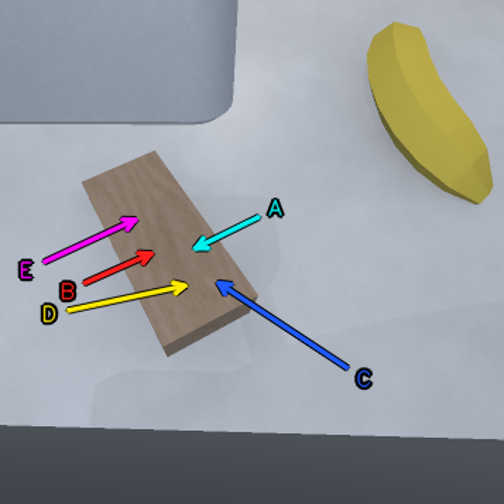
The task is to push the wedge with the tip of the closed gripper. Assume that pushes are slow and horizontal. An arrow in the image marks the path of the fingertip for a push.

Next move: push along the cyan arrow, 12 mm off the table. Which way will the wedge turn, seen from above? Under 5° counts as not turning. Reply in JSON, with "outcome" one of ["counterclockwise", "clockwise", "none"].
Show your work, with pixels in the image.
The push goes from (258, 217) to (195, 248).
In the image, it goes mostly left.
The center of mass is at (172, 260).
The push's line passes through the center of mass.
Pushing left, through the center of mass, slides it with almost no turn.
Answer: {"outcome": "none"}
